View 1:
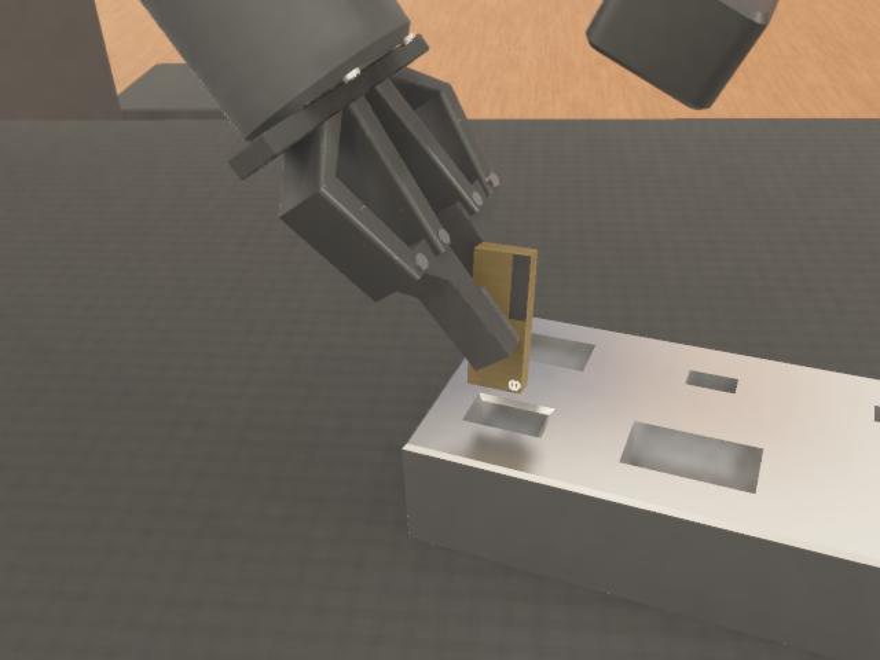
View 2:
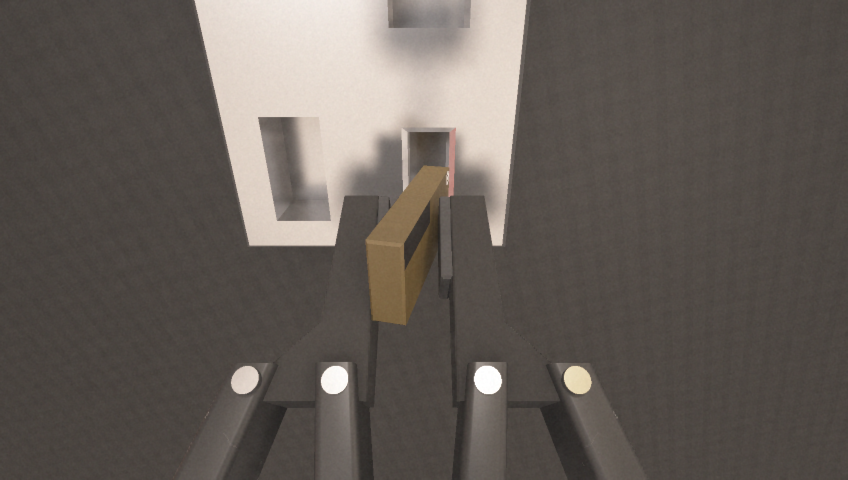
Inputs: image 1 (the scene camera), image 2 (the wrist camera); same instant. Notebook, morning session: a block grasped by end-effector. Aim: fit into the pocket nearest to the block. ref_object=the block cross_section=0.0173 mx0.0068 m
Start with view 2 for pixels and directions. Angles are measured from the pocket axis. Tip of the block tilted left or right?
Right
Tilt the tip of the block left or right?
Left
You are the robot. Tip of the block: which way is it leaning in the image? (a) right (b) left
a
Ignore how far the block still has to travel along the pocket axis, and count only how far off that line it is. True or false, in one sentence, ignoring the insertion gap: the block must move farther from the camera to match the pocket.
False, it must not move farther from the camera.
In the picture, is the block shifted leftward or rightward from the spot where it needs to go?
It's shifted rightward.
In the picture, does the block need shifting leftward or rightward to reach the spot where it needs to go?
It needs shifting leftward.
